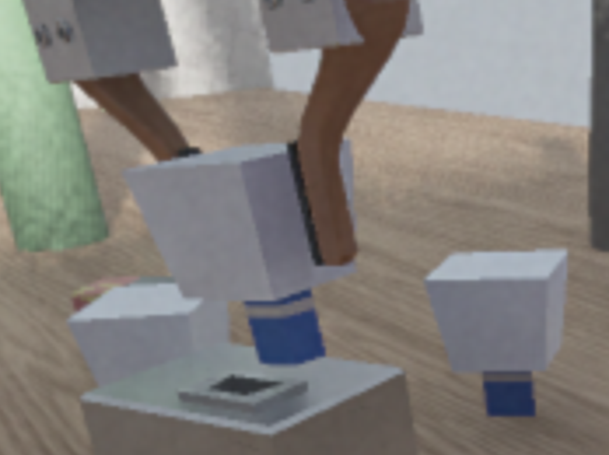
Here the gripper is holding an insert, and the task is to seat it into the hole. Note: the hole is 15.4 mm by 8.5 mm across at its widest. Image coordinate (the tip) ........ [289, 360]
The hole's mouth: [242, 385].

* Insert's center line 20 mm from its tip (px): [264, 259]
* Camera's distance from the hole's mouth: 24.5 cm
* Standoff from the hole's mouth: 4.4 mm
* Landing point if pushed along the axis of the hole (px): [294, 381]

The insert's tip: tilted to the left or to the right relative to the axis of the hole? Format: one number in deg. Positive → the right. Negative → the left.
3

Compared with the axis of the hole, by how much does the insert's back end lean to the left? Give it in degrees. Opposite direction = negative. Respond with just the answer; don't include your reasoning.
3
